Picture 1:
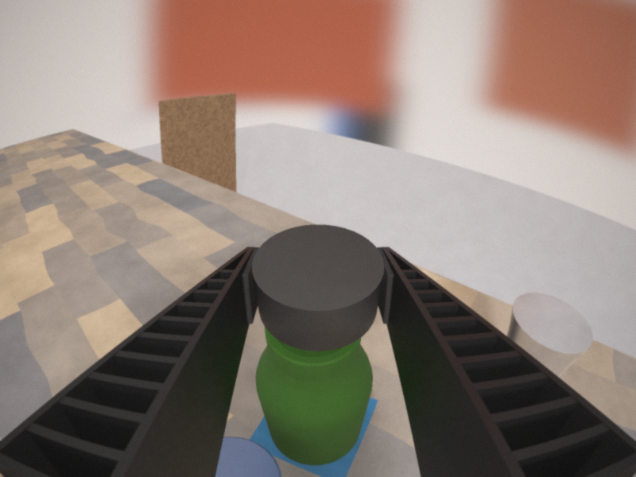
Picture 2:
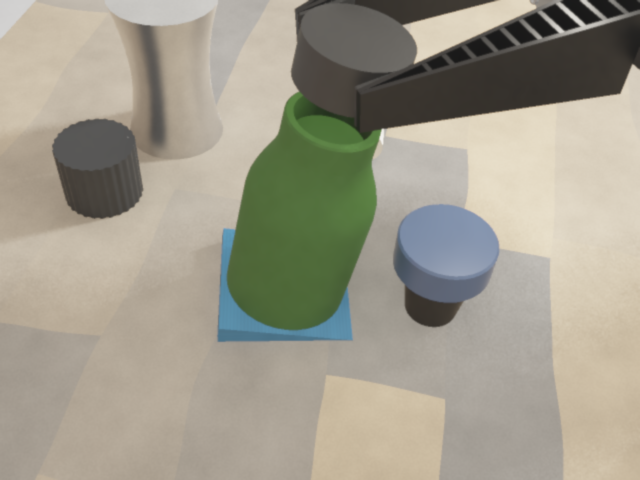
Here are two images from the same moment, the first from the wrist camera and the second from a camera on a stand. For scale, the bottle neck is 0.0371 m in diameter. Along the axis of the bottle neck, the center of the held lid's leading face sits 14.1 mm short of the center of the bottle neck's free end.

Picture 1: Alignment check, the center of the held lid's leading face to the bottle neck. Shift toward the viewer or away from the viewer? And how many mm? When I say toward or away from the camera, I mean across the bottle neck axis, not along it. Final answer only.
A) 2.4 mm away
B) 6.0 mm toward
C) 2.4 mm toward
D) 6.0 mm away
A

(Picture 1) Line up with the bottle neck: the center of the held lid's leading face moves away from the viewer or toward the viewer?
away

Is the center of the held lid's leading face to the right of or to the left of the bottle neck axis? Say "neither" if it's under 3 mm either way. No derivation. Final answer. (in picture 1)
neither

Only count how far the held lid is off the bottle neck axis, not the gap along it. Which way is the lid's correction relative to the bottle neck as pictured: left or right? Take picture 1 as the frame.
Left

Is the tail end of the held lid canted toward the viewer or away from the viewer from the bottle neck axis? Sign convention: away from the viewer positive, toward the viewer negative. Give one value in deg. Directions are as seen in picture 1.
0

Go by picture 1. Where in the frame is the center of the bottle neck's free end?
(313, 323)

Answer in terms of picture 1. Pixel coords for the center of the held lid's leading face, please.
(317, 303)

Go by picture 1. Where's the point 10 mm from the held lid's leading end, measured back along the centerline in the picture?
(318, 282)

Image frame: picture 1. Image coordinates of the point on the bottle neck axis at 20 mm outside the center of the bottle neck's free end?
(312, 286)

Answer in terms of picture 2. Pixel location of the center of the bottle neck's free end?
(333, 117)

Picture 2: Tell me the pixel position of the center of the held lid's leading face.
(346, 82)

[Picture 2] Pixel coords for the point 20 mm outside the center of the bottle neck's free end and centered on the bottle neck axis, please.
(347, 71)

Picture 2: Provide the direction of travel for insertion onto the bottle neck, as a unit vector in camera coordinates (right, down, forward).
[-0.22, 0.66, 0.72]

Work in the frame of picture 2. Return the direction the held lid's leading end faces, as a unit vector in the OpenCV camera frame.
[-0.22, 0.66, 0.72]

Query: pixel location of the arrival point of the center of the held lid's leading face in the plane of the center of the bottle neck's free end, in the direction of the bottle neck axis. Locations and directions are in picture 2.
(337, 113)

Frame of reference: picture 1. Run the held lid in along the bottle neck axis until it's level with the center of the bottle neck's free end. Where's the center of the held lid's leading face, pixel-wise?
(317, 328)
